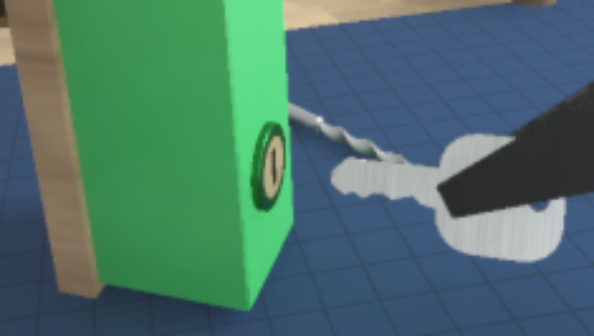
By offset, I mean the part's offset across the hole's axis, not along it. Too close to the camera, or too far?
Too close.
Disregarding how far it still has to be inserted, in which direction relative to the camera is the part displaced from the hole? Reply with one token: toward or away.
toward
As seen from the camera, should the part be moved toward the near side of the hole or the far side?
far
